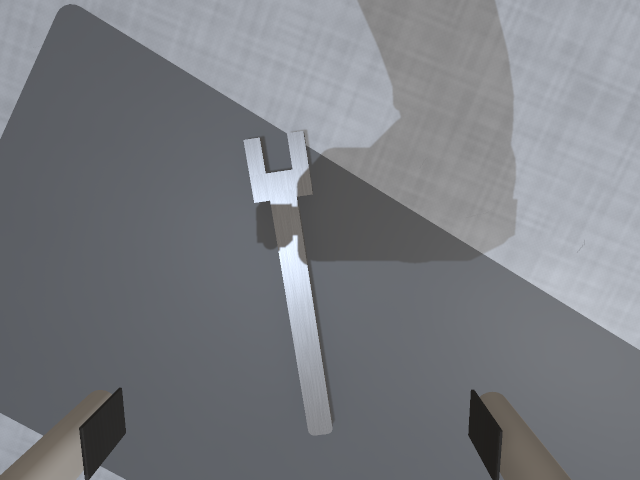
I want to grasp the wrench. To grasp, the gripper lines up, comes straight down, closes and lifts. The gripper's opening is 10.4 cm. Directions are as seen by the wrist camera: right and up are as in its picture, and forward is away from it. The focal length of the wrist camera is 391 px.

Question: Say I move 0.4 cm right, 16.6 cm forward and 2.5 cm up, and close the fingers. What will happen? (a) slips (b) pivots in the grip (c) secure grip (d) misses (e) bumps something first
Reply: c

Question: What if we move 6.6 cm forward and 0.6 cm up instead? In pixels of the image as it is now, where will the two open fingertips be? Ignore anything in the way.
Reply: [194, 335] and [415, 335]

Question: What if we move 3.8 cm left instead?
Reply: [0, 410] and [342, 412]

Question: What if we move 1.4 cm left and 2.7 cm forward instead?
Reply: [123, 378] and [403, 379]

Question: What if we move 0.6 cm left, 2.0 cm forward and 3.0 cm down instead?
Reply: [136, 470] and [430, 472]

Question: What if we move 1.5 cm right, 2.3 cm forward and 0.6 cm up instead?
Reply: [197, 366] and [487, 367]

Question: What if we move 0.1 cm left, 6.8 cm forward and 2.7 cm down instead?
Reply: [194, 404] and [413, 405]

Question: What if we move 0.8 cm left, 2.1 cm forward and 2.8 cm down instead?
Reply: [131, 464] and [423, 466]
